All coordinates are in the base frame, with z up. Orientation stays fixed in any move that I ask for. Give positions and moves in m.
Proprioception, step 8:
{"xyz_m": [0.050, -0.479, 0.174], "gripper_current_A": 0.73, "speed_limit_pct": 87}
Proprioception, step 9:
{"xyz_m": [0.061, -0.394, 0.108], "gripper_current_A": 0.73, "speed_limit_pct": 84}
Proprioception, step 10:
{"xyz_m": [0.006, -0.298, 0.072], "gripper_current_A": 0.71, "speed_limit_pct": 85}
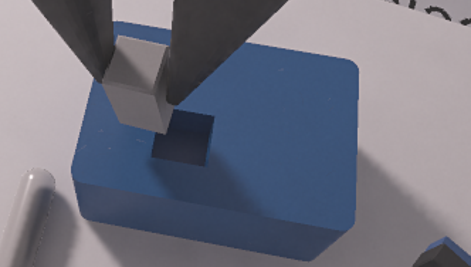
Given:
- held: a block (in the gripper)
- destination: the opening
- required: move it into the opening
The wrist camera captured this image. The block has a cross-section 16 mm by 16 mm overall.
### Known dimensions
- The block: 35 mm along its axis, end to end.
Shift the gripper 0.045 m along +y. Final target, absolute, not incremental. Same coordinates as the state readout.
[0.006, -0.253, 0.072]

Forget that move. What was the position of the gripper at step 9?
[0.061, -0.394, 0.108]
